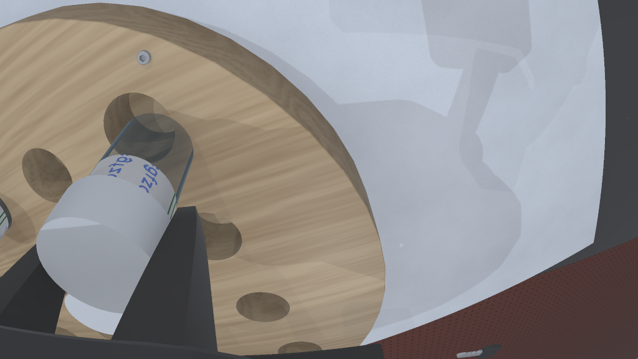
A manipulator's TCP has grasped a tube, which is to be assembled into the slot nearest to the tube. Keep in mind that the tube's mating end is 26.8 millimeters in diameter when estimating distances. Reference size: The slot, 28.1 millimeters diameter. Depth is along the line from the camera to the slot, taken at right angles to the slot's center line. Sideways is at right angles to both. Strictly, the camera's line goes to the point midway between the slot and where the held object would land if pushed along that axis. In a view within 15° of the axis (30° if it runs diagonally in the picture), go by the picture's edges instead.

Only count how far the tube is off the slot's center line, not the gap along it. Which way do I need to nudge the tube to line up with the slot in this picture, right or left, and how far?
Left, 9.2 mm

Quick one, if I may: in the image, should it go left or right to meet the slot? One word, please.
left

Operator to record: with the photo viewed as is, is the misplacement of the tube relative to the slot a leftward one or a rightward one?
Rightward

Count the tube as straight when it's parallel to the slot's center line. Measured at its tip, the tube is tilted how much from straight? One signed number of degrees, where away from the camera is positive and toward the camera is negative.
+1.7°

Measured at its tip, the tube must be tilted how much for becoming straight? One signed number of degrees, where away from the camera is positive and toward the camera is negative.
-1.7°
